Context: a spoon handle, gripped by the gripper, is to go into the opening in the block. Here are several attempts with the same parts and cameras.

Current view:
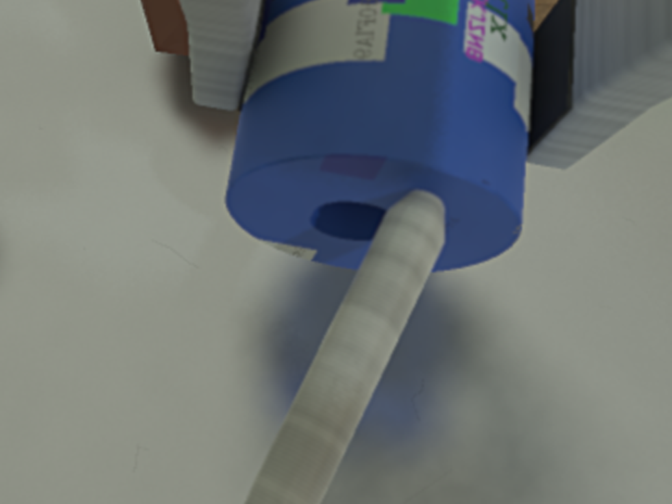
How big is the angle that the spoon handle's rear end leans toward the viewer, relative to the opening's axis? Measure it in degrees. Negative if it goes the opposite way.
0
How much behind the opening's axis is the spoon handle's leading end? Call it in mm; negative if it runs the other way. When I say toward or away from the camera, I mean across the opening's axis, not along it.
-12.8
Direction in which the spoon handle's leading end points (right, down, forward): [0.49, -0.85, 0.22]

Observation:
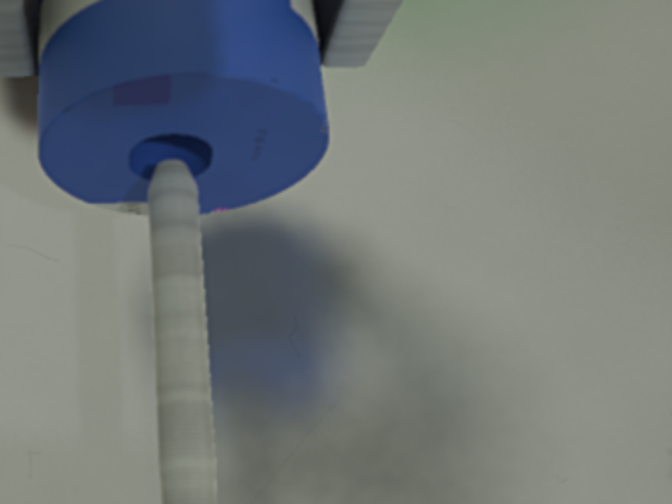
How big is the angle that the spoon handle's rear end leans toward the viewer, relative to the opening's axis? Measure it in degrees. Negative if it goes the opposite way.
0
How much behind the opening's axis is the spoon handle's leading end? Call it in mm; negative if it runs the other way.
0.0
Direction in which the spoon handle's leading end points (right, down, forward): [-0.02, -0.92, 0.40]

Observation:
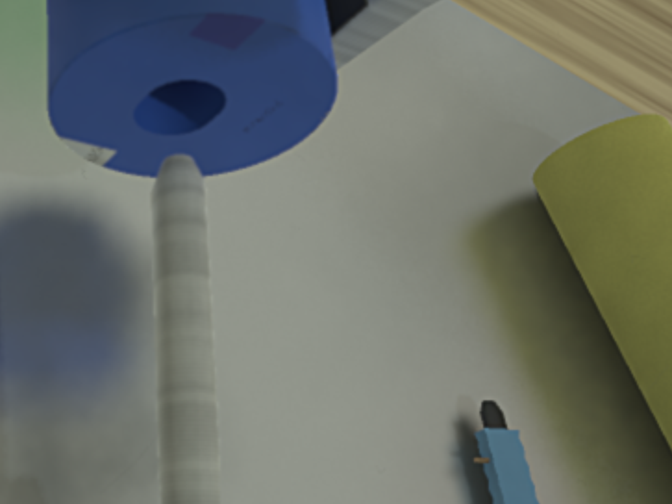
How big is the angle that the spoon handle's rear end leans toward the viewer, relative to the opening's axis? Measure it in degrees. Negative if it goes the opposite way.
-3
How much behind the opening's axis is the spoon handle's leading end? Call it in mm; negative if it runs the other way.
1.4
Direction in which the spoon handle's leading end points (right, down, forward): [-0.01, -0.93, 0.37]

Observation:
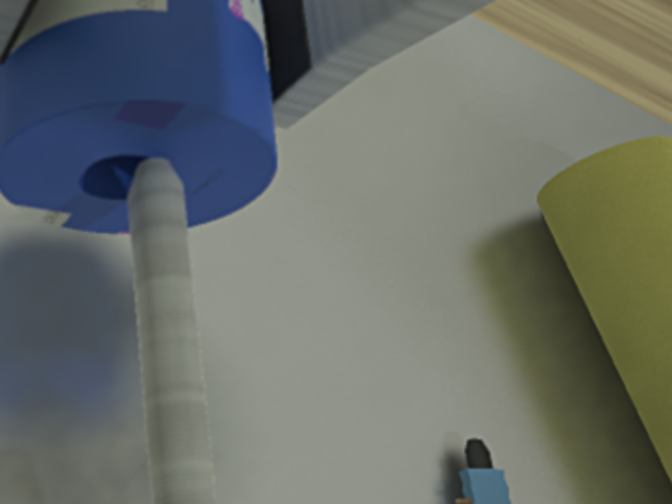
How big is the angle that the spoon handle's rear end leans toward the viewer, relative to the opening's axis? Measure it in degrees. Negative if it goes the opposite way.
-1
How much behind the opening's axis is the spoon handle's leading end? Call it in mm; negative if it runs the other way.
-3.6
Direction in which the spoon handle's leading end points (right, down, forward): [-0.07, -0.92, 0.38]

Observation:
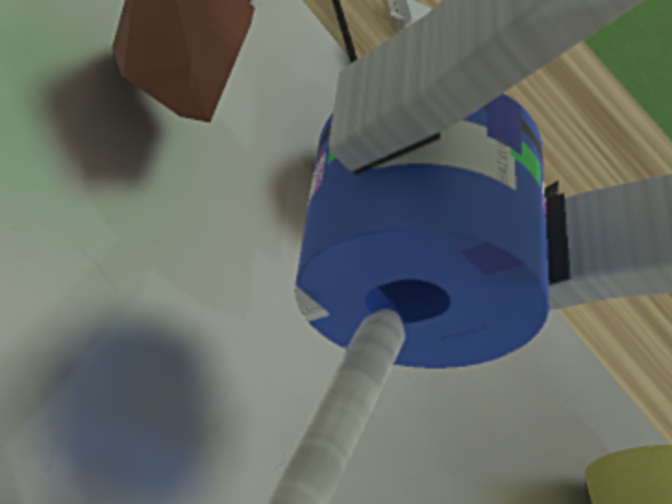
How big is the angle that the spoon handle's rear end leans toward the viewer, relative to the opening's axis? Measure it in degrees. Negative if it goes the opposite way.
18
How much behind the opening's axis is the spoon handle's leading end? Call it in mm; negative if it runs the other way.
-3.3
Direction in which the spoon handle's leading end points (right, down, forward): [0.50, -0.52, 0.69]

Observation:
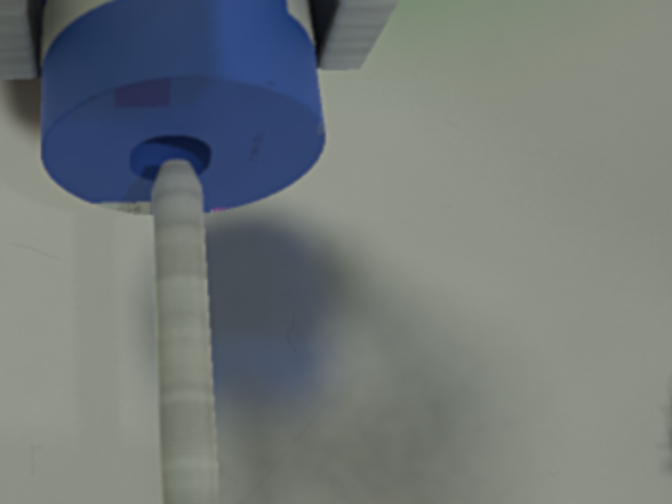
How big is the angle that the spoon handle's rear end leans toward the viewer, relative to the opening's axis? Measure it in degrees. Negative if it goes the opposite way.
0
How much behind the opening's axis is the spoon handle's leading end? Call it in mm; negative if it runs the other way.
-2.8
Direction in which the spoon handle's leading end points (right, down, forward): [-0.01, -0.92, 0.40]
